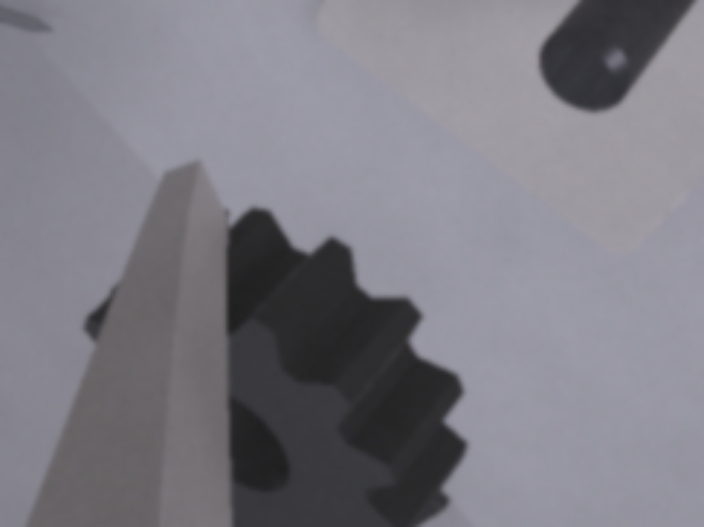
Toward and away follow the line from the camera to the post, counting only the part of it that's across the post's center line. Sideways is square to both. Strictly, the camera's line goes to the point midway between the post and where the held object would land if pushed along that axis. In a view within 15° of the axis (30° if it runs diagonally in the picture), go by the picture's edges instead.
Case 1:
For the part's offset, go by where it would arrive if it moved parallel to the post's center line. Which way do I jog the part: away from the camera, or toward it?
toward
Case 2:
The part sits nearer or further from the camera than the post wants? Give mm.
Further, 7 mm.
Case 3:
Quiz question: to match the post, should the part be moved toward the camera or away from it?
Toward it
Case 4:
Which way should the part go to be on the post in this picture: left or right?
right
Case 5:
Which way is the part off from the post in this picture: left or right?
left
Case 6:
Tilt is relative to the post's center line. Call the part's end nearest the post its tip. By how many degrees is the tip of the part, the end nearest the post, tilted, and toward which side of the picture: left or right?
2° to the right
